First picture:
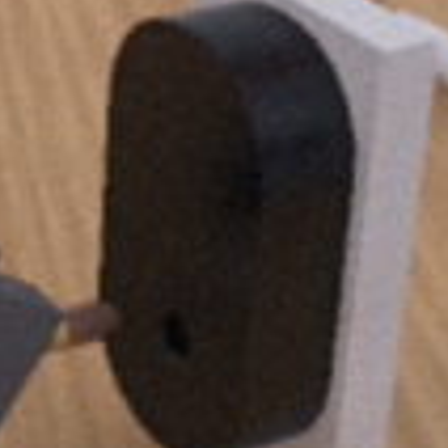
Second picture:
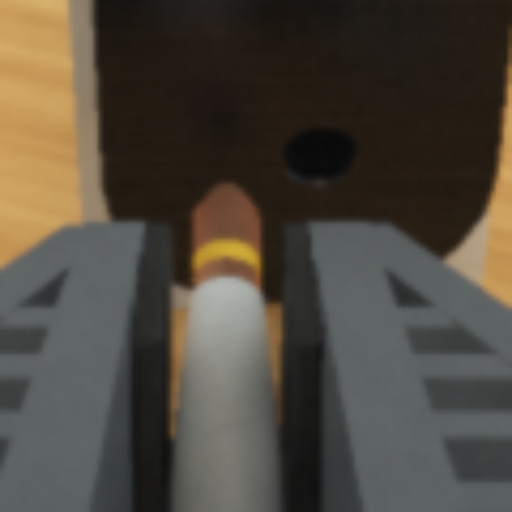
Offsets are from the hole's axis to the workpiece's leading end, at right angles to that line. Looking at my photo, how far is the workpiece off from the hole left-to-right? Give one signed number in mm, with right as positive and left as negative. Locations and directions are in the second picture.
-5.6 mm
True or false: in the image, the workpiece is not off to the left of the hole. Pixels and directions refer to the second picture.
False
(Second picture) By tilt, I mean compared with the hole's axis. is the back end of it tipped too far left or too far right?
left
